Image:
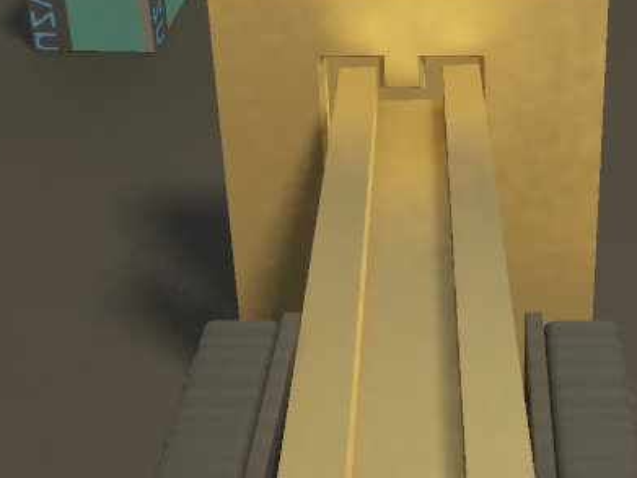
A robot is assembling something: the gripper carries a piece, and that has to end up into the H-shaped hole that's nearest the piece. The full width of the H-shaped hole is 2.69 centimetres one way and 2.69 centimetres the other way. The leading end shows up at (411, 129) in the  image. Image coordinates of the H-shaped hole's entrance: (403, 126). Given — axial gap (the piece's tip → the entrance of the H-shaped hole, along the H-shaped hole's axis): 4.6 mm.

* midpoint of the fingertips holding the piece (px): (414, 397)
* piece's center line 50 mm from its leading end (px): (410, 303)
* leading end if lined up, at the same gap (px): (401, 141)
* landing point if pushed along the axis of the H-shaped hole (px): (412, 114)
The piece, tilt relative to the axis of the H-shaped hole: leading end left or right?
left
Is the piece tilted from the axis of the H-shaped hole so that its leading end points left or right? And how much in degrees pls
left, 2°
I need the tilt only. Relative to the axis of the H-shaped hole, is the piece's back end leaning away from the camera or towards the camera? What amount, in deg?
towards, 8°
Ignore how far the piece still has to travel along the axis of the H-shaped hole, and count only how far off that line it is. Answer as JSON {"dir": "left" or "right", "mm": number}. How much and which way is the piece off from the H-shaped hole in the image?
{"dir": "right", "mm": 1.4}
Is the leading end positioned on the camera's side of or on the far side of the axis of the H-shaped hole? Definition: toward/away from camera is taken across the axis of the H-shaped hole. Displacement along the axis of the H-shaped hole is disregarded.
camera's side
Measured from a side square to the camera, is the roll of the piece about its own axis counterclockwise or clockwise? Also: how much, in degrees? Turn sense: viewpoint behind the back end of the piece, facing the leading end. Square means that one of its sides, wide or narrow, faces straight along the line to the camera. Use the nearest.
counterclockwise, 1°
